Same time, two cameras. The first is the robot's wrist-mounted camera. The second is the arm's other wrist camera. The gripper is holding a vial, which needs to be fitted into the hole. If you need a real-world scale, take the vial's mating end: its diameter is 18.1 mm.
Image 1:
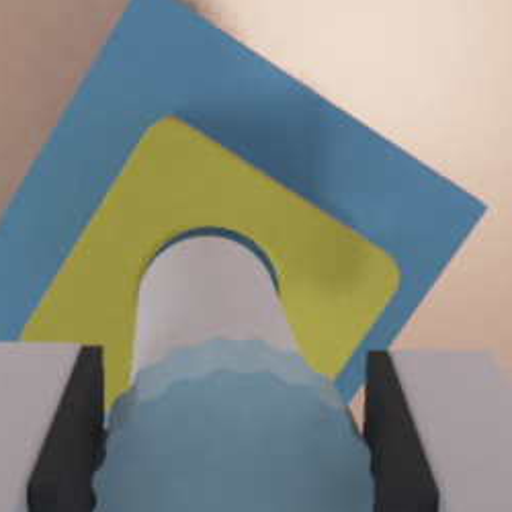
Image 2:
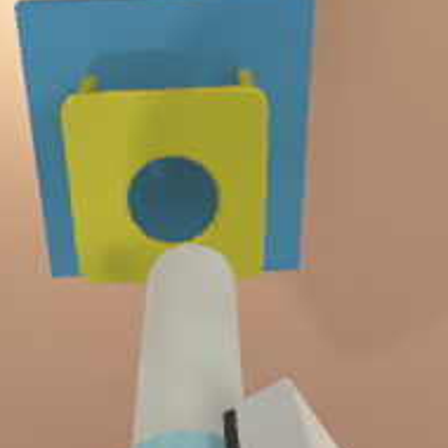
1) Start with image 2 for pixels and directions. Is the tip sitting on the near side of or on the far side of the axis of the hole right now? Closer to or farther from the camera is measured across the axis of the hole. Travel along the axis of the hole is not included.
far side

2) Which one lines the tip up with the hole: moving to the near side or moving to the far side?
near side

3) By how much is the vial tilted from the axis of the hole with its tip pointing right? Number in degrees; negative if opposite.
0.7

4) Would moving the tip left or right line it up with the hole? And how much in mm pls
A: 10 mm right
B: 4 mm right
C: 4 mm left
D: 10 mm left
C

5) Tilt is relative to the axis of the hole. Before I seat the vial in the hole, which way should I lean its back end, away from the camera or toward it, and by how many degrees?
Toward the camera, by 2.6 degrees.
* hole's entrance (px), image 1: [210, 296]
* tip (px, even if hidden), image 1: [206, 302]
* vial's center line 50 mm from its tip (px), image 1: [222, 418]
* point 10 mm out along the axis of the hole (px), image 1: [210, 312]
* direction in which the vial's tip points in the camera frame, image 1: [-0.03, -0.26, 0.96]
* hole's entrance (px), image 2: [172, 203]
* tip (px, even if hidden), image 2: [191, 281]
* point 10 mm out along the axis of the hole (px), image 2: [172, 220]
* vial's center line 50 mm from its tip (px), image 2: [189, 433]
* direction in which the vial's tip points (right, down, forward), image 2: [0.03, -0.63, 0.78]
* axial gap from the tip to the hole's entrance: 30 mm
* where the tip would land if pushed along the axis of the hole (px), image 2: [190, 225]
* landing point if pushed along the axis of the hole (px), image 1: [207, 253]
